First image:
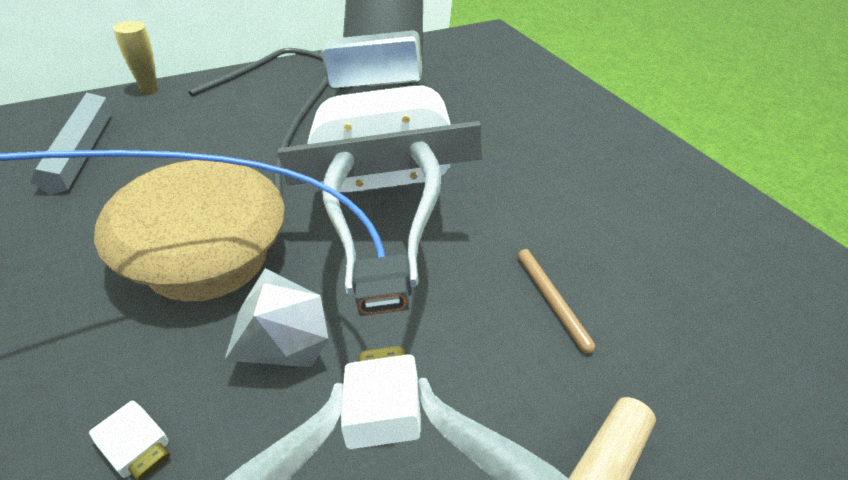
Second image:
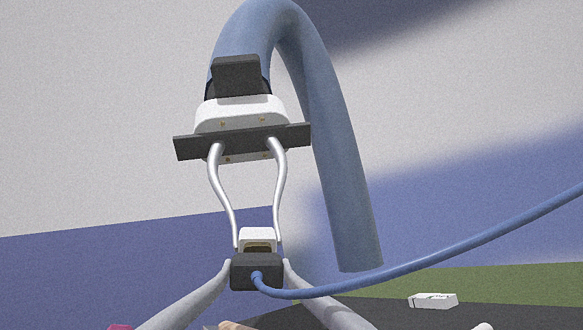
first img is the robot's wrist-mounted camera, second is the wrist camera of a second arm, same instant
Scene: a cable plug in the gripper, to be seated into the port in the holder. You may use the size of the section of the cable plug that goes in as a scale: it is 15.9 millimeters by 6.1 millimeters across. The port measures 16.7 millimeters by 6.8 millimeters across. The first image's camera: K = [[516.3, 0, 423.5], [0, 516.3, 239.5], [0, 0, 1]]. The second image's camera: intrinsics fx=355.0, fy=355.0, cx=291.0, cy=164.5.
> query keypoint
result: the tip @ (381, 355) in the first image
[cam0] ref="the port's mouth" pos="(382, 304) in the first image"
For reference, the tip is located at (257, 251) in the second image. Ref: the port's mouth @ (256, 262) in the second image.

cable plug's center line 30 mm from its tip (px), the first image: (381, 423)
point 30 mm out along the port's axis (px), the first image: (382, 363)
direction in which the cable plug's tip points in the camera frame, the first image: [-0.07, -0.46, 0.89]
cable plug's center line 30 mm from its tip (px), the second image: (257, 235)
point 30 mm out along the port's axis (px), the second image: (257, 249)
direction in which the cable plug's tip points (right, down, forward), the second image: [0.11, 0.08, -0.99]
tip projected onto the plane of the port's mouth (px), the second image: (257, 262)
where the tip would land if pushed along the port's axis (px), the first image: (381, 304)

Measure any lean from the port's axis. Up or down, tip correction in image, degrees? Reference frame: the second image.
Up 6°

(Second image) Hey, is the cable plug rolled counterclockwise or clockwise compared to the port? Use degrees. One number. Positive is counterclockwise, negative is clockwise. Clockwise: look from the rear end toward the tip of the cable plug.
0

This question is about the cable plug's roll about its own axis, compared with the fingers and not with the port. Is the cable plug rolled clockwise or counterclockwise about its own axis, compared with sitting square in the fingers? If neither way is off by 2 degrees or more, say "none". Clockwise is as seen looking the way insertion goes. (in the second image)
counterclockwise

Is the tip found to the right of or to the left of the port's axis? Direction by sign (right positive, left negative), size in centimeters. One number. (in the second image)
0.03

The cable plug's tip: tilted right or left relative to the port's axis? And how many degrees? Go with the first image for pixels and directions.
0 degrees

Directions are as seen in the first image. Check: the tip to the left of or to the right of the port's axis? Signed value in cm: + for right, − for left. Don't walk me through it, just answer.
-0.03

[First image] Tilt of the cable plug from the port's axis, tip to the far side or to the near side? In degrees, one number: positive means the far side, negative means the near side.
6

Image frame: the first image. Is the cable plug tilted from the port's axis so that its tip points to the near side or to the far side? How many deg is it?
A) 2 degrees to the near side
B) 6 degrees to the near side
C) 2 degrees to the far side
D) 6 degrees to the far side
D
